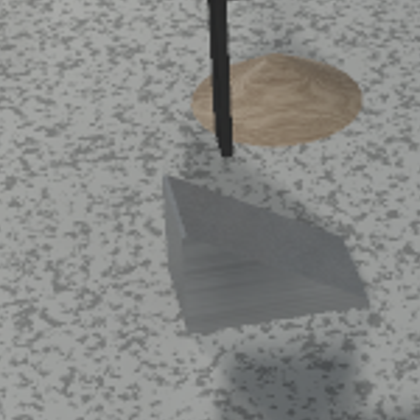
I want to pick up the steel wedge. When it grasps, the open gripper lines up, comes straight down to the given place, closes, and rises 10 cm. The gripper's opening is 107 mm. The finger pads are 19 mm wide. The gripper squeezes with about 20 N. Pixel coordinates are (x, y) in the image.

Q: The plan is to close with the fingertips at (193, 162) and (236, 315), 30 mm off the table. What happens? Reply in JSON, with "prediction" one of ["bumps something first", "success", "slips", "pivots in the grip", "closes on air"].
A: {"prediction": "success"}
